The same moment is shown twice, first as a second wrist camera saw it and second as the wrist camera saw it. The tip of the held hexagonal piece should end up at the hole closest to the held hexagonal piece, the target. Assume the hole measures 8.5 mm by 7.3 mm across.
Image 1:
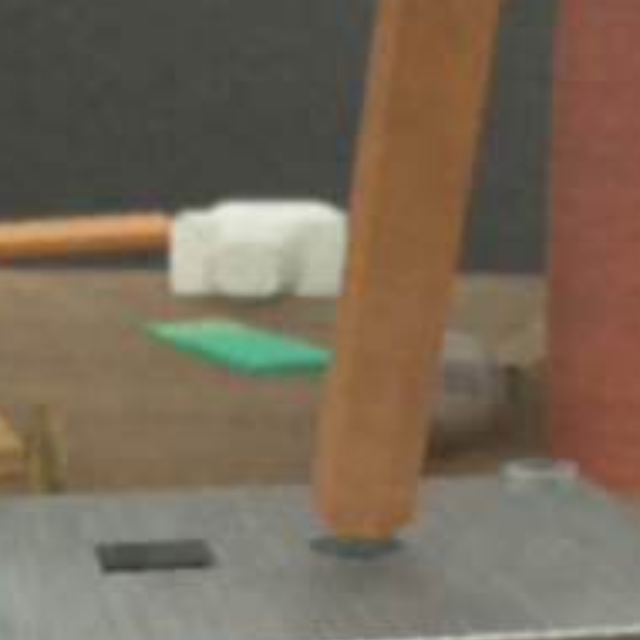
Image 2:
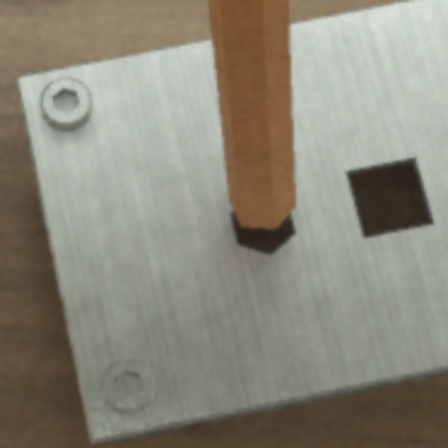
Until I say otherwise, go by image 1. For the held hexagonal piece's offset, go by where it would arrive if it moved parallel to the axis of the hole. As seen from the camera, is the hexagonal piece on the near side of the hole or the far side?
near

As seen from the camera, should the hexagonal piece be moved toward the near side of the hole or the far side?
far

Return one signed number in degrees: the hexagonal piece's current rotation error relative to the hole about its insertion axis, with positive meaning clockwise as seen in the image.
-8.1

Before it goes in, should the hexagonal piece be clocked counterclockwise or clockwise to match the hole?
clockwise

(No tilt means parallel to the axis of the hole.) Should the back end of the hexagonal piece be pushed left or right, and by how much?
Left, 7.2°

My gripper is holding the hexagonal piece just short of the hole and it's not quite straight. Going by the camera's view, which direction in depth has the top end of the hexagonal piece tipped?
Toward the camera
